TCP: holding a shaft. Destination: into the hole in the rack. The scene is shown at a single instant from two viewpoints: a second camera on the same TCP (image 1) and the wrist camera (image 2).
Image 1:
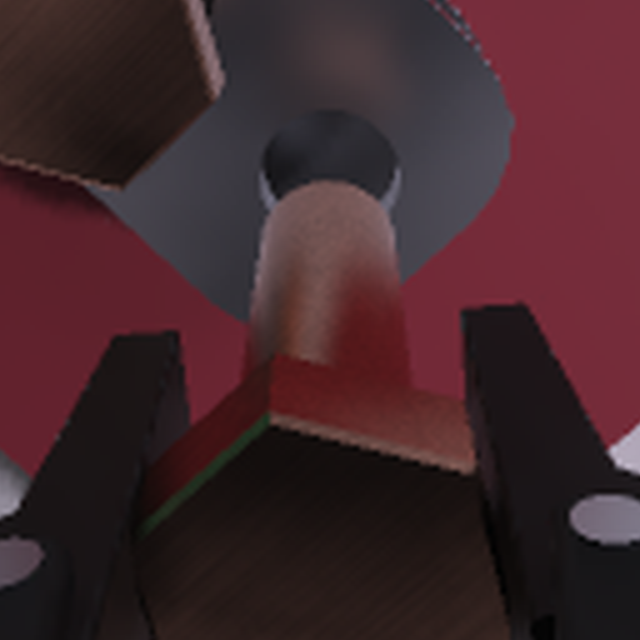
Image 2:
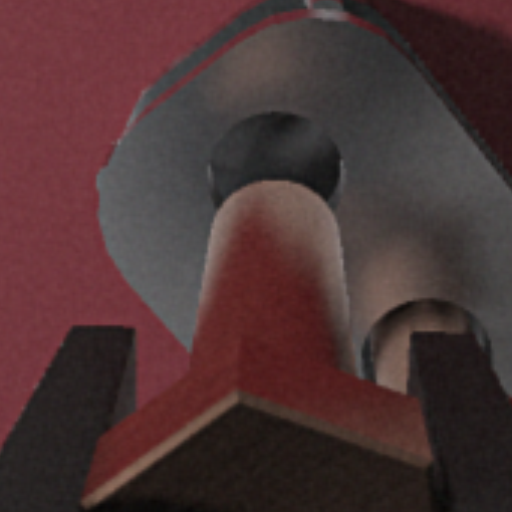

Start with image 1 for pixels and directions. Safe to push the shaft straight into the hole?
Yes. It's lined up and straight, so slide it straight in.
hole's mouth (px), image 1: [329, 177]
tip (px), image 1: [328, 244]
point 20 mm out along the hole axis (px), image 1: [328, 232]
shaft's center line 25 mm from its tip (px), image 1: [326, 343]
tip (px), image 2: [274, 241]
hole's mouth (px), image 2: [276, 178]
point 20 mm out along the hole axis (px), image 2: [275, 229]
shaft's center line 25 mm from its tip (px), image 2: [273, 335]
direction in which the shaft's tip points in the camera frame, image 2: [0.01, -0.27, 0.96]
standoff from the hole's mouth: 23.8 mm
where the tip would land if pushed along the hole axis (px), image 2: [276, 178]
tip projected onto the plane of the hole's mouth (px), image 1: [329, 177]
